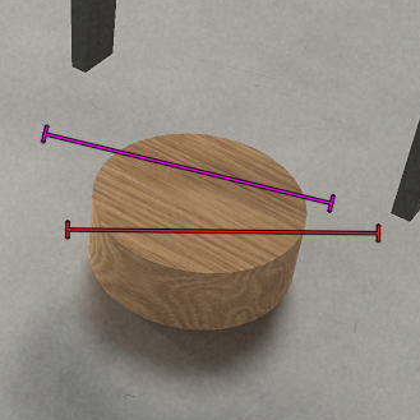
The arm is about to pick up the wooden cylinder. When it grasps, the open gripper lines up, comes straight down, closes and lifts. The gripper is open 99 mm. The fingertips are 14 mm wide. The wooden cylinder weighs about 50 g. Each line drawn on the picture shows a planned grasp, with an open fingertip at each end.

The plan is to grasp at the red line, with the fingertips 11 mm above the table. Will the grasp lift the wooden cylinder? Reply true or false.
true
